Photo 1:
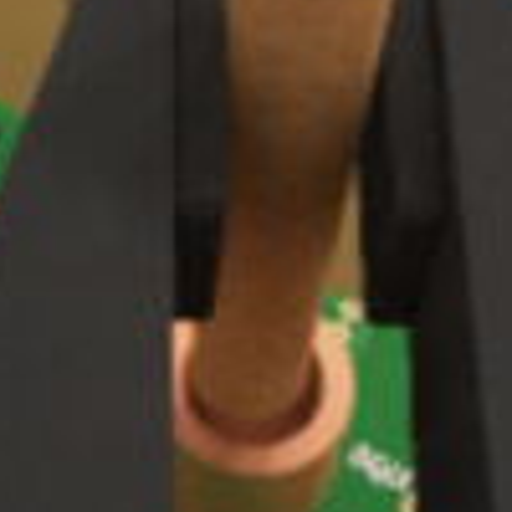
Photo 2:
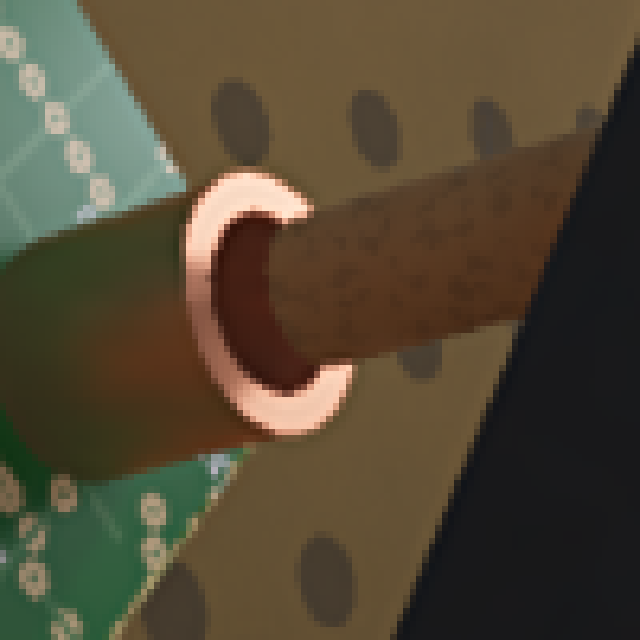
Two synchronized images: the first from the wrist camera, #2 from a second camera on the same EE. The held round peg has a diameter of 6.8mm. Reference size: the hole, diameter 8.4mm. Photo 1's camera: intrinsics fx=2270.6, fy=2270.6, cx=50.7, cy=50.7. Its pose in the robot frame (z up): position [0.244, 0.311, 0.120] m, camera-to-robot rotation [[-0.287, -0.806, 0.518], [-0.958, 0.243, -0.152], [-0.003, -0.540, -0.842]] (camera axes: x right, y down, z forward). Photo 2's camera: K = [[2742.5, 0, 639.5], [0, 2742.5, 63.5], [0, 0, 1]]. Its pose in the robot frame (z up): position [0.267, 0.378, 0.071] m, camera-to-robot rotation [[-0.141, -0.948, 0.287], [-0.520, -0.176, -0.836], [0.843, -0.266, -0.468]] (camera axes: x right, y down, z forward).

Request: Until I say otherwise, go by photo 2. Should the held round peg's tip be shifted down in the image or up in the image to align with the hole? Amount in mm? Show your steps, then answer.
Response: Tip at (317,291), hole at (272,302)
Gap along the axis ≈ 3.0 mm
Pushed straight in, it lands at (263,306)
Its miss has a component of 2.3 px down in the image
Scale that way ≈ 22.92 px/mm
Offset = 2.3 / 22.92 = 0.1 mm
So: up, 0.1 mm
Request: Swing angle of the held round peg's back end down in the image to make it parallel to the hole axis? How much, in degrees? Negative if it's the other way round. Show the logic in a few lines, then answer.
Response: Tip at (317,291)
10 mm back along its center line: (507,236)
If it were straight, that would be at (507,236)
The difference has a component of 0.5 px down in the image
At about 24.21 px/mm, that's 0.5 / 24.21 = 0.0 mm
Its back end leans asin(0.0 / 10) = 0° that way
So: 0
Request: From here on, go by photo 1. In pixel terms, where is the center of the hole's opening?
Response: (253,380)
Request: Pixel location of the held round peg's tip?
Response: (248,366)
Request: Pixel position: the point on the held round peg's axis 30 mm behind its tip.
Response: (294,90)
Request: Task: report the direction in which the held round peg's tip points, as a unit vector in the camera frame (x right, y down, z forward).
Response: [0.00, 0.54, 0.84]
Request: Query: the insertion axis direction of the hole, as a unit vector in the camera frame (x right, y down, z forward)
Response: [0.00, 0.54, 0.84]
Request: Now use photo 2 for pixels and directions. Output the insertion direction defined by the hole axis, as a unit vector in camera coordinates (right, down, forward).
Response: [-0.84, 0.27, 0.47]
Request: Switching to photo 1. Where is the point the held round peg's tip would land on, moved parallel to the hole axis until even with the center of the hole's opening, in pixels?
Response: (244,387)
